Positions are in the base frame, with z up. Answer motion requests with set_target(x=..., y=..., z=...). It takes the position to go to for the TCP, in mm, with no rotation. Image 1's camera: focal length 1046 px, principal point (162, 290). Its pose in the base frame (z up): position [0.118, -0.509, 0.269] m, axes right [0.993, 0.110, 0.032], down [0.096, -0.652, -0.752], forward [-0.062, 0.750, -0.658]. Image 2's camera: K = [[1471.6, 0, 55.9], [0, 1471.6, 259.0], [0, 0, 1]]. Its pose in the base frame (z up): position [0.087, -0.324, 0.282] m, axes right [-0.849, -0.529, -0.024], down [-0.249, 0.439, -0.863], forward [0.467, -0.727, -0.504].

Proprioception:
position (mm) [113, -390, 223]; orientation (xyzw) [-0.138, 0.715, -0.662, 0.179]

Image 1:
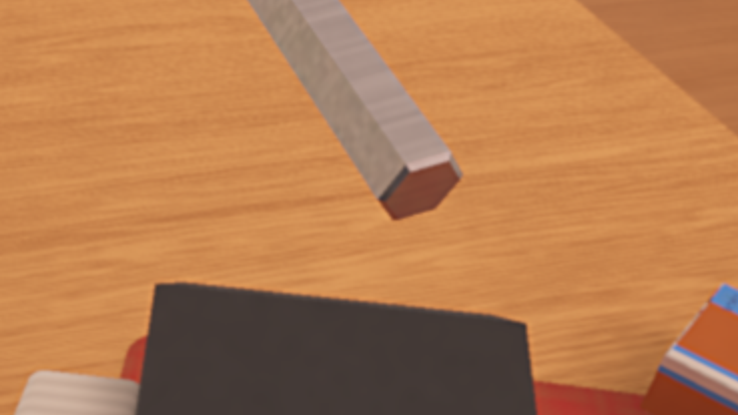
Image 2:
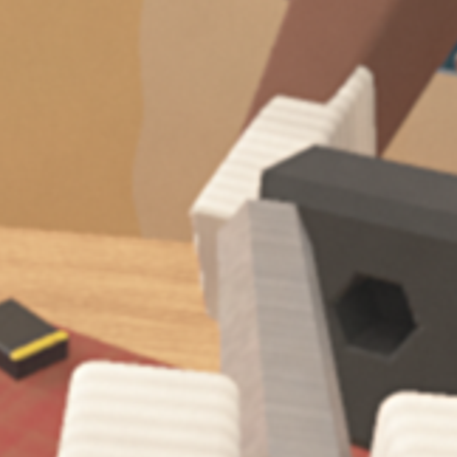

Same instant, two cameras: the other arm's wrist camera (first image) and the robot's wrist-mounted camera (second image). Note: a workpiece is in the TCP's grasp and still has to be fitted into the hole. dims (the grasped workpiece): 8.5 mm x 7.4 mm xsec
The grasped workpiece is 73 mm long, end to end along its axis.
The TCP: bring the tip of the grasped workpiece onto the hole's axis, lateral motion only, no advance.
set_target(x=106, y=-388, z=214)
